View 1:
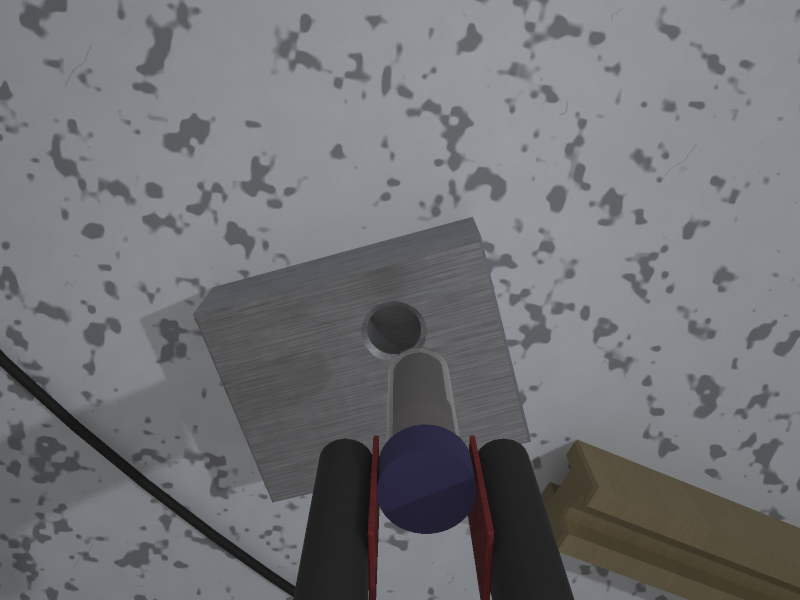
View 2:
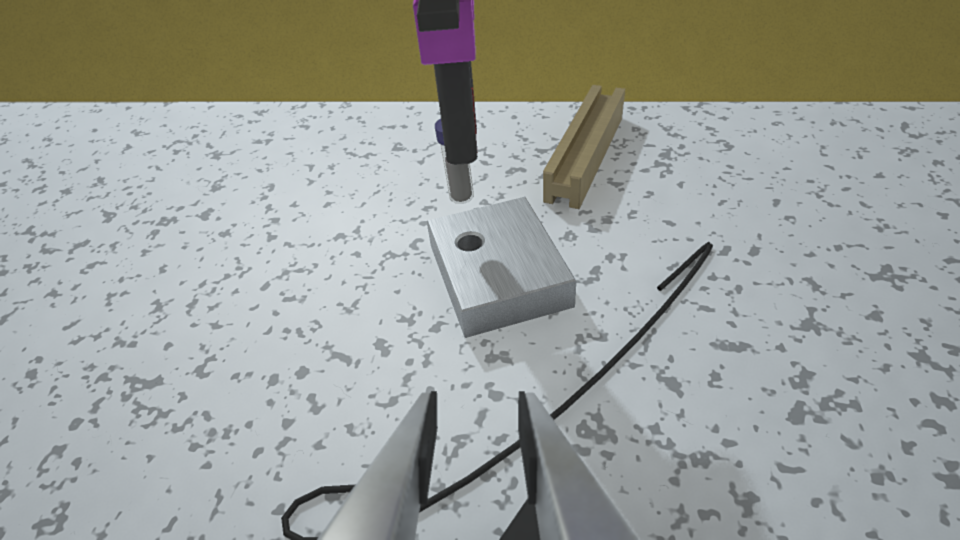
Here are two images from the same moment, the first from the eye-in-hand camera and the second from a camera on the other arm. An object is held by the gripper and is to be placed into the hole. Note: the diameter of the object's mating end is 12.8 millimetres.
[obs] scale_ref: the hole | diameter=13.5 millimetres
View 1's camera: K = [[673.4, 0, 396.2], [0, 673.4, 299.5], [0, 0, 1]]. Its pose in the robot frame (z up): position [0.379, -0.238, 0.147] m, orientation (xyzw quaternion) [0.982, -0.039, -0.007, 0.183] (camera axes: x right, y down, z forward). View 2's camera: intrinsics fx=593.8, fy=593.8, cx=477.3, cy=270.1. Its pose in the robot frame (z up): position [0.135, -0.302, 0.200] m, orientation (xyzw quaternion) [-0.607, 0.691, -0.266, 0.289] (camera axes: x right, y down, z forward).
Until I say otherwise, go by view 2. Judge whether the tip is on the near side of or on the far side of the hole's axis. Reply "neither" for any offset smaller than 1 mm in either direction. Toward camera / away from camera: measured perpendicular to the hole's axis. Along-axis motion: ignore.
Far side
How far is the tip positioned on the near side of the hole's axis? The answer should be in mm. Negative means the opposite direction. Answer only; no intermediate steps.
-5.4
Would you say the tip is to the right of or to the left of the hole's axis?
Left
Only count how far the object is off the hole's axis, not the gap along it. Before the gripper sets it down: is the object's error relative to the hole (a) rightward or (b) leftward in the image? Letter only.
b
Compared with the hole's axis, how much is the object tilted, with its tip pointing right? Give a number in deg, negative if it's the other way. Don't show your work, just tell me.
1
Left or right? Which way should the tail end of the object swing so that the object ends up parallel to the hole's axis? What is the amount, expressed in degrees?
Right, 1°
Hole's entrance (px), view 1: (394, 332)
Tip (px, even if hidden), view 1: (418, 372)
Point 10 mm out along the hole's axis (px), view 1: (393, 349)
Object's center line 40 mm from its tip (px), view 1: (426, 484)
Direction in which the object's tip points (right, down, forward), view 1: [0.00, -0.34, 0.94]
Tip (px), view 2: (461, 197)
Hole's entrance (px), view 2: (469, 241)
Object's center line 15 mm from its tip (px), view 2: (458, 172)
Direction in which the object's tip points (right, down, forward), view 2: [0.10, 0.72, 0.69]
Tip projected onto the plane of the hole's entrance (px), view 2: (466, 234)
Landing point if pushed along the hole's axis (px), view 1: (415, 325)
